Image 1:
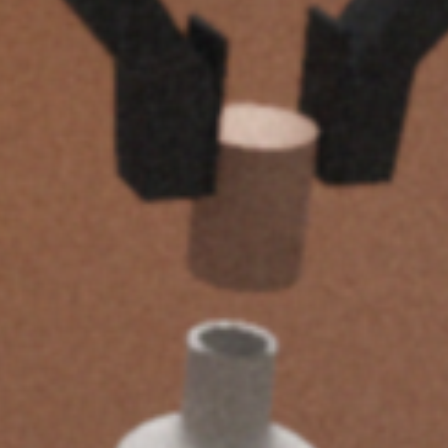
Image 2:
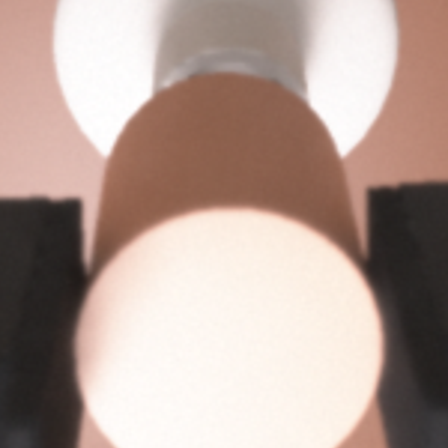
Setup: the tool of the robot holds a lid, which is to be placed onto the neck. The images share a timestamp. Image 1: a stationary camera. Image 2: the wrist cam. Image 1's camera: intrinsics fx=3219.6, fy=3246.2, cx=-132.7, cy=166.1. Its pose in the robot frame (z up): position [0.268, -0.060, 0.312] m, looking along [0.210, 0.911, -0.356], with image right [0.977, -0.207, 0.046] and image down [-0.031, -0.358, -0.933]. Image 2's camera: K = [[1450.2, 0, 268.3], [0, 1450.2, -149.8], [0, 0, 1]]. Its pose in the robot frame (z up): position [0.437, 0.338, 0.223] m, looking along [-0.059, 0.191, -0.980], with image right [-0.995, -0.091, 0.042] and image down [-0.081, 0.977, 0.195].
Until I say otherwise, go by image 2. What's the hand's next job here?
Shift the lid 0.07 cm right. Then guide it straight on.
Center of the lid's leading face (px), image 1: (243, 270)
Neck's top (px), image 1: (232, 340)
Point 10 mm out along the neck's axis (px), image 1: (238, 281)
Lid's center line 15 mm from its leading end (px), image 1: (251, 181)
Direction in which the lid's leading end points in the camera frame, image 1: [-0.05, 0.93, 0.36]
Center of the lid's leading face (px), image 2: (224, 184)
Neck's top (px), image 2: (230, 126)
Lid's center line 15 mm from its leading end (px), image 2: (227, 279)
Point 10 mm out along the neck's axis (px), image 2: (232, 175)
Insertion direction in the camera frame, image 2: [-0.04, -0.19, 0.98]
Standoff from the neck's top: 1.19 cm
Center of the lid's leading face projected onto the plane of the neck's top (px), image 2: (222, 126)
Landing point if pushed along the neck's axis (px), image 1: (236, 340)
